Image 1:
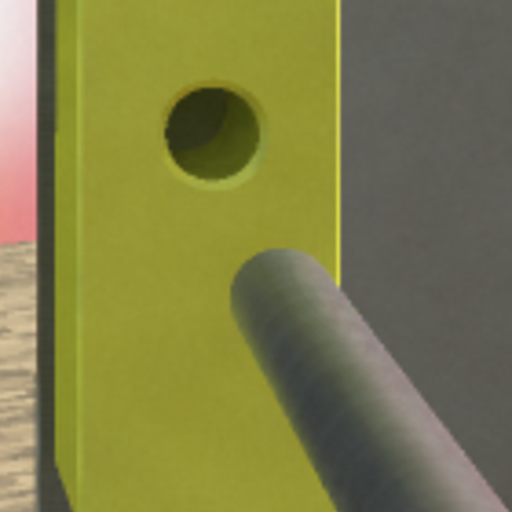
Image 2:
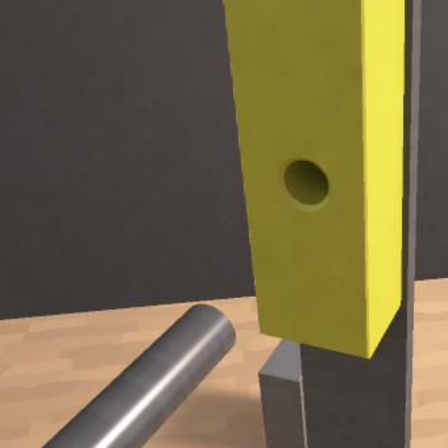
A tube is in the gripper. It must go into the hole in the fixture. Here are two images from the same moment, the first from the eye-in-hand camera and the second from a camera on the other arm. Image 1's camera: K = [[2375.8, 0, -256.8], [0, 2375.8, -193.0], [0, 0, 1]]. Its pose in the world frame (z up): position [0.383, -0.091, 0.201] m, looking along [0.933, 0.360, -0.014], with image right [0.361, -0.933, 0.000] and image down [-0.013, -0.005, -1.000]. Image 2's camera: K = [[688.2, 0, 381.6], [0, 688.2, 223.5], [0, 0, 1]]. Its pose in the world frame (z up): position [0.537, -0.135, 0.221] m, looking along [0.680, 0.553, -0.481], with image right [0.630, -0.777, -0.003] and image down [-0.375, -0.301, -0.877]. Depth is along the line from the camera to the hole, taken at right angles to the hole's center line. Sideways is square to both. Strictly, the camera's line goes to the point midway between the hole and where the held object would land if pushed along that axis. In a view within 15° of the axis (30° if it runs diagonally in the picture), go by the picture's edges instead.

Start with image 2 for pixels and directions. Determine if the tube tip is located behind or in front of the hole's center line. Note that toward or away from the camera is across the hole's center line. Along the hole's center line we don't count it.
Behind
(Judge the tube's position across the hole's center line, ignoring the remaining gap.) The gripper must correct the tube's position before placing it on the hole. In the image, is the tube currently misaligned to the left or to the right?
To the right
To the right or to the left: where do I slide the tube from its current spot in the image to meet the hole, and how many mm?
To the left, 5.8 mm
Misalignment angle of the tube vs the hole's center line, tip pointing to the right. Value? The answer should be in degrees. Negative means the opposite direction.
+1
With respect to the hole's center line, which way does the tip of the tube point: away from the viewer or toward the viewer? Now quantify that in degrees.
Toward, 2°
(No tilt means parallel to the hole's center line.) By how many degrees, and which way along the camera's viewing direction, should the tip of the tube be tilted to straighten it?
2° away from the camera
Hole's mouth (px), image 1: (213,135)
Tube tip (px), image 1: (282,299)
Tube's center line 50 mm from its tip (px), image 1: (403,488)
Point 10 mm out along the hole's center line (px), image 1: (231,151)
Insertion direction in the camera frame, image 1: [0.03, -0.01, 1.00]
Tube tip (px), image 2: (211,327)
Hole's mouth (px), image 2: (304,184)
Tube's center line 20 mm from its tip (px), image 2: (122,418)
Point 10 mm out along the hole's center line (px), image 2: (279,208)
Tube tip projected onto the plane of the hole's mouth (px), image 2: (306,225)
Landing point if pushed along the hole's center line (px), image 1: (214,223)
